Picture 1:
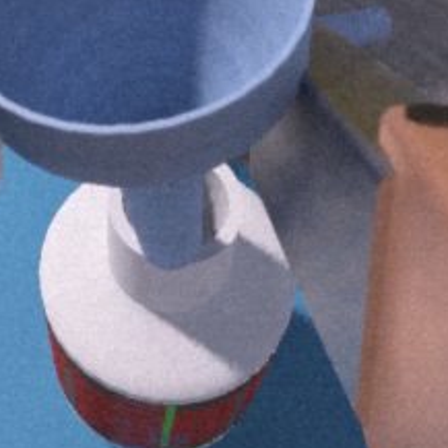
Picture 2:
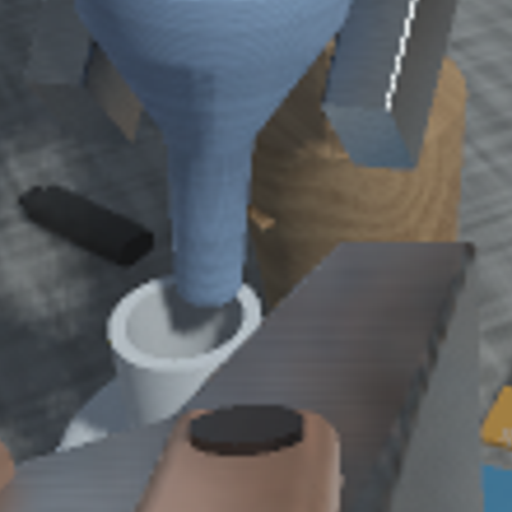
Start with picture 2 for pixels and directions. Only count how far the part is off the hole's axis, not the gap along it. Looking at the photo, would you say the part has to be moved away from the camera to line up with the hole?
No

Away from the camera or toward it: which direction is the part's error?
Away from the camera.

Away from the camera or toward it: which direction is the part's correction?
Toward the camera.

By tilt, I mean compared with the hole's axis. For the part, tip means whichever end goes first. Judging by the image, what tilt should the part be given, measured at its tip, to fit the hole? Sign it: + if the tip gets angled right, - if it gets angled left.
7°

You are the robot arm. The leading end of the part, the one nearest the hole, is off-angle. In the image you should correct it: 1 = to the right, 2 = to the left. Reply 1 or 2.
1

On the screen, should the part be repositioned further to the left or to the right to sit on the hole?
It should be repositioned further to the left.

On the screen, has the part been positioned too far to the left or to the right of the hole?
It has been positioned too far to the right.

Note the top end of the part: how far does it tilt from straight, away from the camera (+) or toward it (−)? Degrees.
-3°
